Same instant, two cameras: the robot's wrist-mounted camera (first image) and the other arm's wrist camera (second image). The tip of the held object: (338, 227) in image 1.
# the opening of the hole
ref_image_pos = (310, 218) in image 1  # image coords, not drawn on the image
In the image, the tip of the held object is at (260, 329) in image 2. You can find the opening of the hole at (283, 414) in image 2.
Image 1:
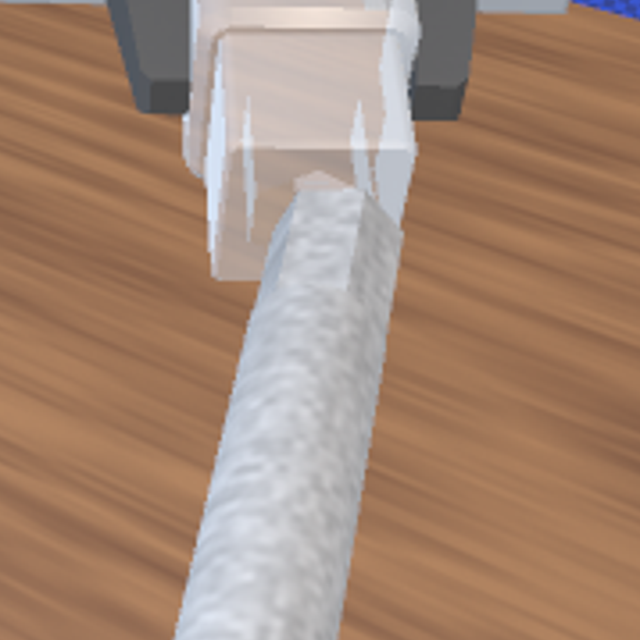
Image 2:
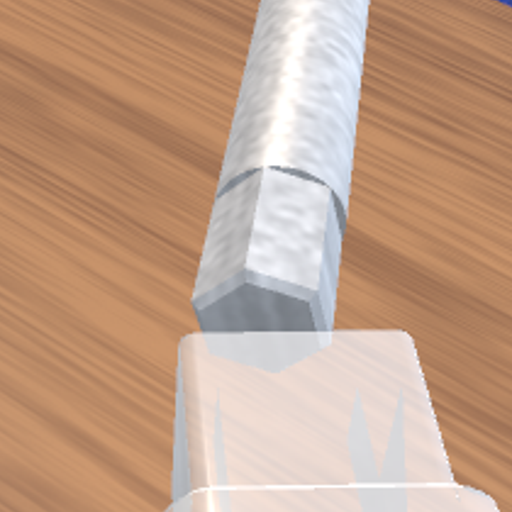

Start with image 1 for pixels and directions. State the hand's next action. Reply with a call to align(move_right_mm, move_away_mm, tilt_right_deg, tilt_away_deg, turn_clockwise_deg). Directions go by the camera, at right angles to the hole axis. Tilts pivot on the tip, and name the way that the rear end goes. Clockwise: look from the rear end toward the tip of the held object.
align(-1.8, 2.8, 12, 5, -17)
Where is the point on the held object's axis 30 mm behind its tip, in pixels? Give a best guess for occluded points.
(266, 585)
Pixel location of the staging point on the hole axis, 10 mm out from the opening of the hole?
(321, 327)
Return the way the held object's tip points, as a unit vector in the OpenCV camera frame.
[0.27, -0.73, 0.63]
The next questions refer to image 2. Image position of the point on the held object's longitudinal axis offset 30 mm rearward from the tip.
(306, 54)
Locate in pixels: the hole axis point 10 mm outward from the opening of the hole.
(264, 299)
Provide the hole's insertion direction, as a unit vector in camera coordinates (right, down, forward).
[0.02, 0.69, -0.72]
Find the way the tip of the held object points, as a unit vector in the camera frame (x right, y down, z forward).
[-0.20, 0.70, -0.68]
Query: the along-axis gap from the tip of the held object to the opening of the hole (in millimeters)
3.9 mm
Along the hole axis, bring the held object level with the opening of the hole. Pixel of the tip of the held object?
(267, 376)
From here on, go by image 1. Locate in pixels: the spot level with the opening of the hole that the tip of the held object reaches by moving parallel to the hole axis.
(333, 186)
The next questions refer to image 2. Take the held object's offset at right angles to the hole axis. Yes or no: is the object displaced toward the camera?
Yes
